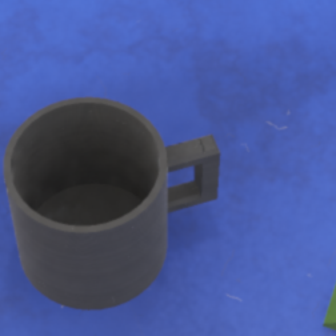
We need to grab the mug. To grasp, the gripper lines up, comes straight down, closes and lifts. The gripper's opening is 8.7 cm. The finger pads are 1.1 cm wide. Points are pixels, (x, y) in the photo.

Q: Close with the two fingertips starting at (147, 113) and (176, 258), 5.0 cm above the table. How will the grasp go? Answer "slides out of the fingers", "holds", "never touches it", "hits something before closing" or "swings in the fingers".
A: holds
